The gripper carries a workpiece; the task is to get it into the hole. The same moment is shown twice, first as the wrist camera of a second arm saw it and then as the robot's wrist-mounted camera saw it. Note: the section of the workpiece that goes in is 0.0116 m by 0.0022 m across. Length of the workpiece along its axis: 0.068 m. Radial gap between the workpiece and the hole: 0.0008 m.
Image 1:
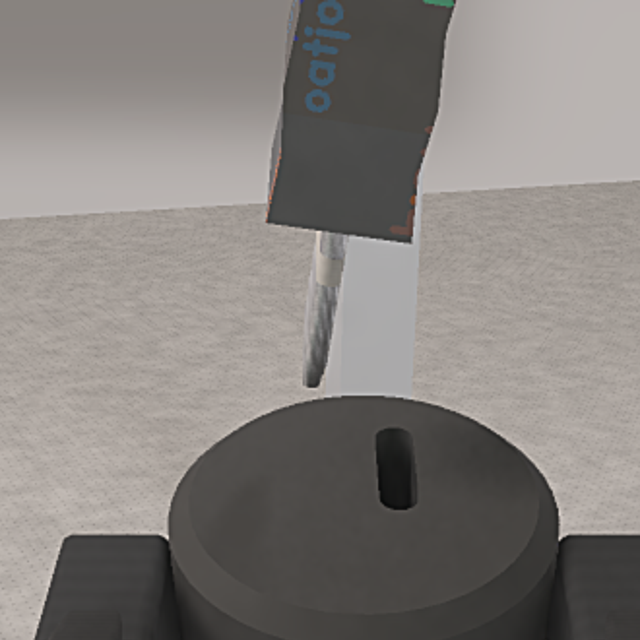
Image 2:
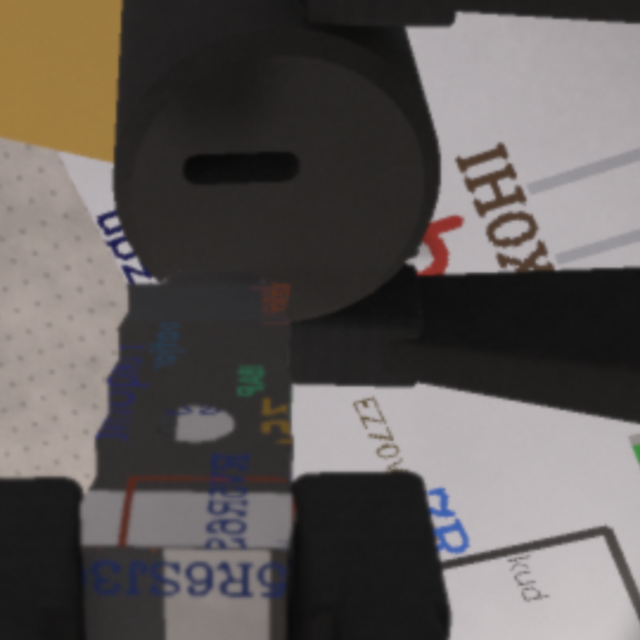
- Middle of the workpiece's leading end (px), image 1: (311, 364)
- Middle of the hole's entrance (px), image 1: (396, 467)
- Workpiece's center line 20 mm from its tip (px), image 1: (343, 162)
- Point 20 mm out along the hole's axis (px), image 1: (400, 286)
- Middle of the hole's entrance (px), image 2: (241, 168)
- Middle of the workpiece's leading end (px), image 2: (214, 276)
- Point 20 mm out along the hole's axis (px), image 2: (248, 258)
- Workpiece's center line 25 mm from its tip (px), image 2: (206, 371)
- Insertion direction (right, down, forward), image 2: [0.00, -0.60, 0.80]
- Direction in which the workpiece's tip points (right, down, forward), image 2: [0.06, -0.46, 0.88]
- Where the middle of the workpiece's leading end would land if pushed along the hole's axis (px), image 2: (212, 232)
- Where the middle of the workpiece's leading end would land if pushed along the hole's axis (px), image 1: (313, 448)

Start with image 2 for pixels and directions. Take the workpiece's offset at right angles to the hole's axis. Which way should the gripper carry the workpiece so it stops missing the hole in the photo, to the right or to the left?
It should carry it to the right.

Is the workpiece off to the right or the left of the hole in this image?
The left

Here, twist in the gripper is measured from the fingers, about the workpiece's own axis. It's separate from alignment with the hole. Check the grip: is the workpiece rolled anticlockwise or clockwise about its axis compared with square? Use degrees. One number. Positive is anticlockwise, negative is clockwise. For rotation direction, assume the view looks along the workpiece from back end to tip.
0

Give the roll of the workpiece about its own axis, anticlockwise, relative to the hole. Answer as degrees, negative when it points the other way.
-1

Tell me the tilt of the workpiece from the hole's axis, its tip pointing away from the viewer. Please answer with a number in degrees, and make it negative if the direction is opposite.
9

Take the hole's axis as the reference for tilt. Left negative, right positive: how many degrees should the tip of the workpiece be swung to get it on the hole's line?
-3°

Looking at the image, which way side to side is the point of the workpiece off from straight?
Right

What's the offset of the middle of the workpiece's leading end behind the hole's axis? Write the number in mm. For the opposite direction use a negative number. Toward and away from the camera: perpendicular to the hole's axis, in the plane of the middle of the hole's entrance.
8

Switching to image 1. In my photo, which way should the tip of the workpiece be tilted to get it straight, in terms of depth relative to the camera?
Away from the camera

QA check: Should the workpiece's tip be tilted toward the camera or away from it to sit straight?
The tip should be tilted 3° away from the camera.
